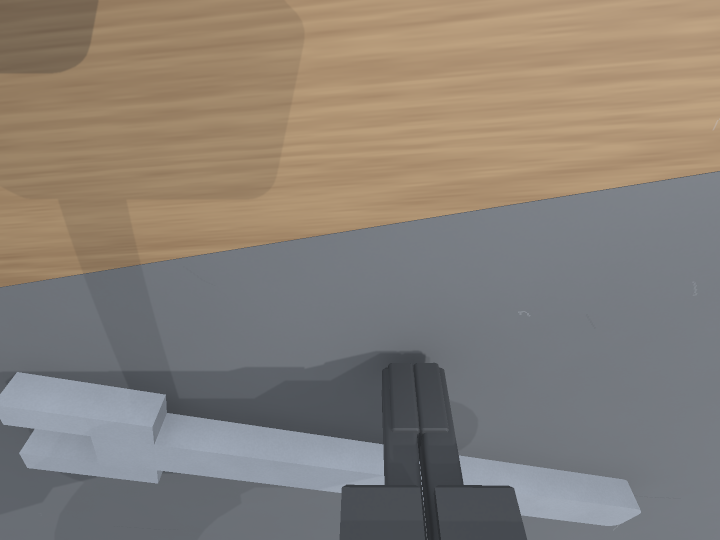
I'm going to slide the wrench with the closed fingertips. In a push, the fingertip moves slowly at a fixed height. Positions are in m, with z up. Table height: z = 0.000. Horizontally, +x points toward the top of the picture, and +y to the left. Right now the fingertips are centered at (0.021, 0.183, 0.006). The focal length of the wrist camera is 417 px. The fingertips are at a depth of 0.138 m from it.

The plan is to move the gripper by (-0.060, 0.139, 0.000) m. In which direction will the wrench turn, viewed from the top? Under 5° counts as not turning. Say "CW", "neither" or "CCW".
CCW

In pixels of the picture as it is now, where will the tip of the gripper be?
(75, 458)

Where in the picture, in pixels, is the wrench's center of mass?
(331, 464)
